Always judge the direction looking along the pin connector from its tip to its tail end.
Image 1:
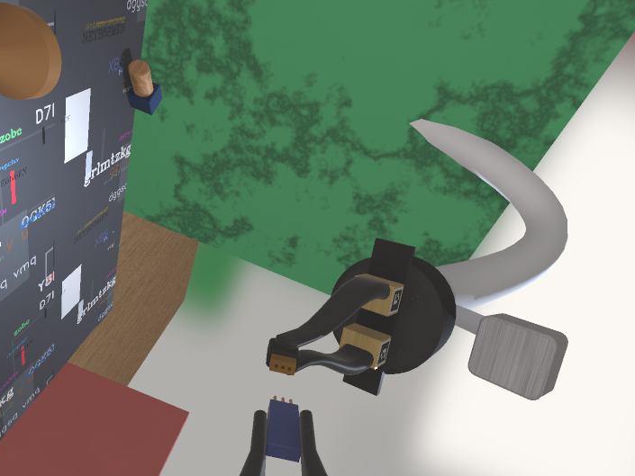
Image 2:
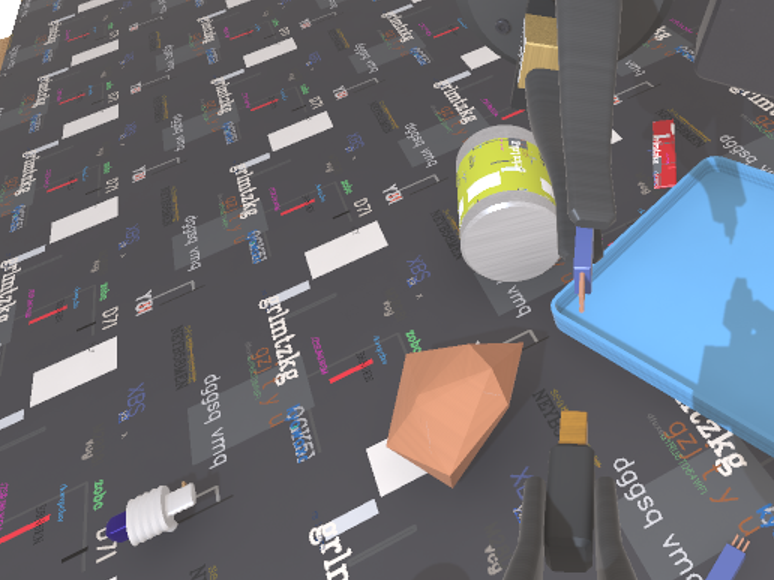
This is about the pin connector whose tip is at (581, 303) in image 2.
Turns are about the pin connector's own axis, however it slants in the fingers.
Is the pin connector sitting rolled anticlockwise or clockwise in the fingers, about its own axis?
Anticlockwise
